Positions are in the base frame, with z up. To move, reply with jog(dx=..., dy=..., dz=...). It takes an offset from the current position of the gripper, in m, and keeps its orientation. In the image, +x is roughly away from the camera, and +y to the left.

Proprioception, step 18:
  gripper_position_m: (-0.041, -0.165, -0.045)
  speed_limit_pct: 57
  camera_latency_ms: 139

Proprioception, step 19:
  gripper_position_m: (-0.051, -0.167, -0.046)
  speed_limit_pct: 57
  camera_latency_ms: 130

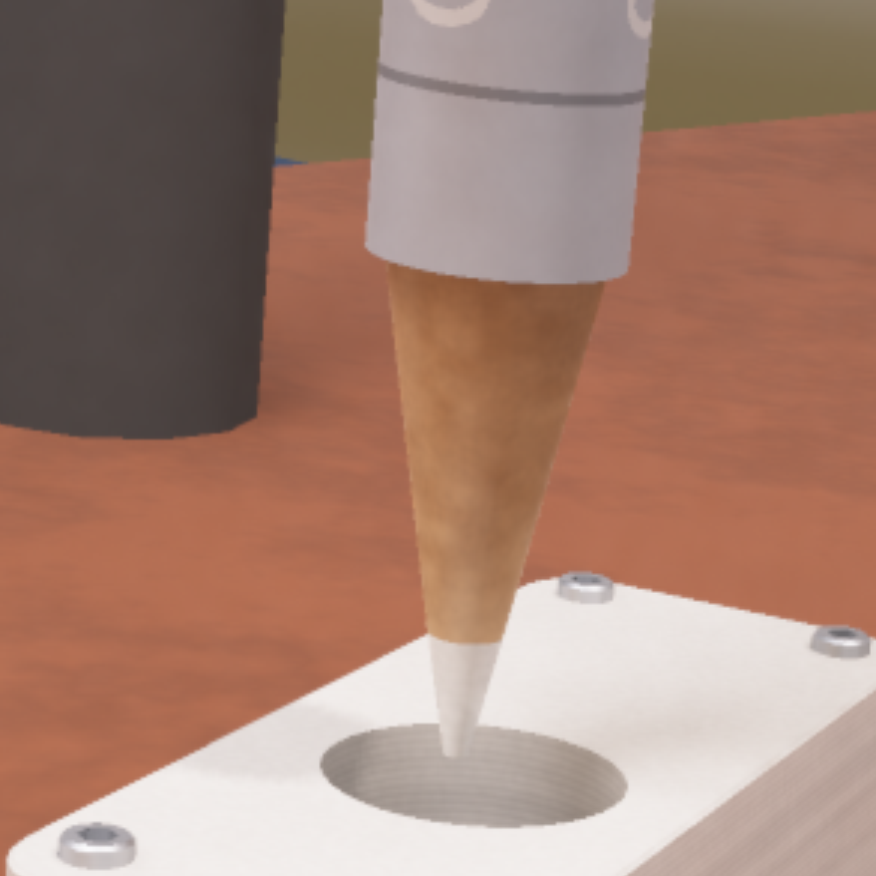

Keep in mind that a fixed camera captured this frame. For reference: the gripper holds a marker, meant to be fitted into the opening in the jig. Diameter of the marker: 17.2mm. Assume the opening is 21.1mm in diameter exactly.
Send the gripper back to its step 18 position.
jog(dx=0.010, dy=0.002, dz=0.001)
